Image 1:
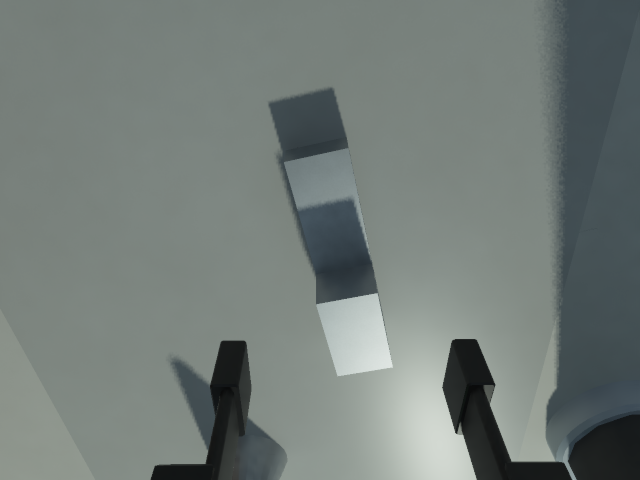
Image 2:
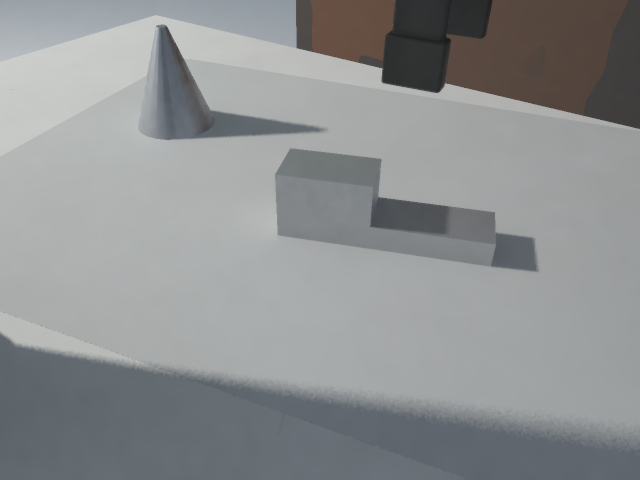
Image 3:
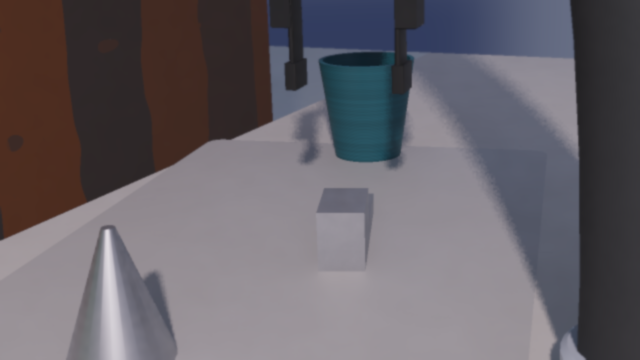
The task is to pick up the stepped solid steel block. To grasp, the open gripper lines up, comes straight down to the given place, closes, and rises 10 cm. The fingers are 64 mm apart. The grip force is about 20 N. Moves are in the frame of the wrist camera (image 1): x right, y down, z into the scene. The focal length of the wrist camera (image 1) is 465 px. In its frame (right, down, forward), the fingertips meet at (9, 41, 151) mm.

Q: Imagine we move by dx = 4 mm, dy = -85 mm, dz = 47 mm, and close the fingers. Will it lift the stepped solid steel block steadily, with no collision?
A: No

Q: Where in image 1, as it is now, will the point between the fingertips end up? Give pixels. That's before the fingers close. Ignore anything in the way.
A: (350, 135)

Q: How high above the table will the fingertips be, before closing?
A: 14 mm

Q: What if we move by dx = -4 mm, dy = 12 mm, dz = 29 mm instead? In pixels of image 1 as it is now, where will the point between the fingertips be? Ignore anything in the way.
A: (334, 376)

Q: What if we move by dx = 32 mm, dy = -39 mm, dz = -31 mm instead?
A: (479, 246)

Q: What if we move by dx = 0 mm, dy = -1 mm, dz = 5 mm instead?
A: (347, 358)

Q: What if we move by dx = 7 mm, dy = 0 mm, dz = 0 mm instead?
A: (370, 364)

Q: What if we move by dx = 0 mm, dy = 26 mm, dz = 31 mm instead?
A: (343, 409)

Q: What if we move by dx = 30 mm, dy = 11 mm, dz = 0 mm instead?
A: (439, 399)

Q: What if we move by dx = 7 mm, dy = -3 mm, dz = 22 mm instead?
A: (364, 341)
